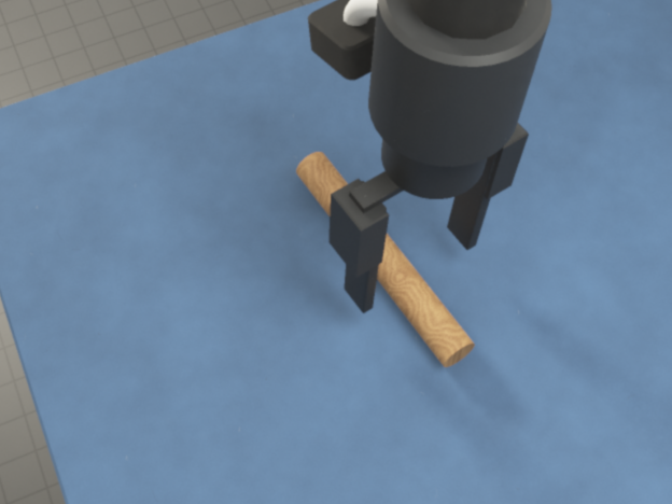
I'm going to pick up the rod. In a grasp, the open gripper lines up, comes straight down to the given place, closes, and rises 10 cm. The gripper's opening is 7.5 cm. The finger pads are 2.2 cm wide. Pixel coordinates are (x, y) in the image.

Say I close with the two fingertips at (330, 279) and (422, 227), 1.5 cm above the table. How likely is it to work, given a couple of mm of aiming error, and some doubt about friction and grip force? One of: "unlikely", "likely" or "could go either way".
could go either way
